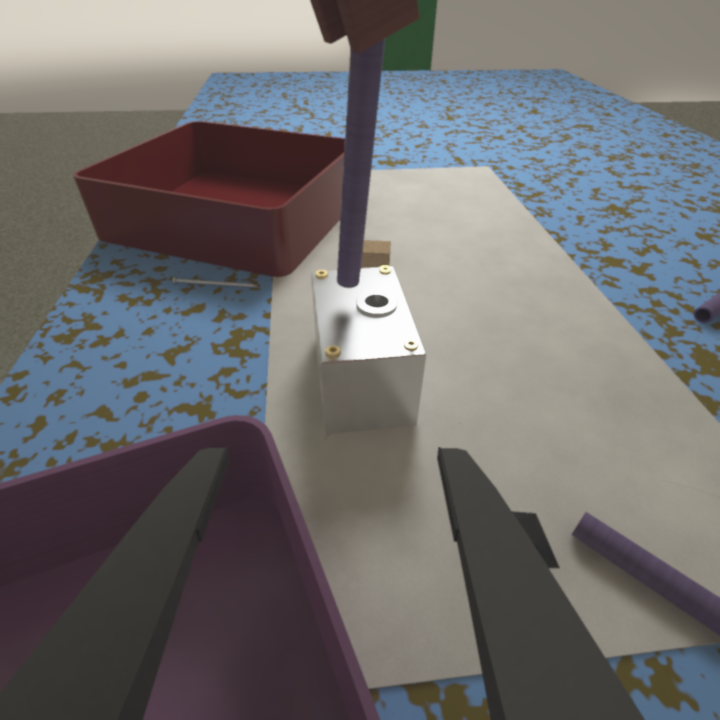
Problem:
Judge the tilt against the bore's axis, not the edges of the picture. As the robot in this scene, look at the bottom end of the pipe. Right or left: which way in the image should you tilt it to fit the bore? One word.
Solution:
right
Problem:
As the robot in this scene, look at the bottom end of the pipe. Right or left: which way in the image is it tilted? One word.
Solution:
left
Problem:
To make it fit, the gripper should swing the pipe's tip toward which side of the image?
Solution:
Right
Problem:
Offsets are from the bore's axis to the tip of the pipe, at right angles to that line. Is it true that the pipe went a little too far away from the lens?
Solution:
Yes
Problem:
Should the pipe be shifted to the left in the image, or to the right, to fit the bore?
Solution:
It should be shifted to the right.
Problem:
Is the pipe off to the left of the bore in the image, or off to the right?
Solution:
It's off to the left.
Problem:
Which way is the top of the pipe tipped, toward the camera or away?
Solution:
toward
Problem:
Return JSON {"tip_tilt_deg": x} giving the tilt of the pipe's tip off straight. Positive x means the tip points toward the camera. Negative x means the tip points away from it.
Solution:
{"tip_tilt_deg": -6}
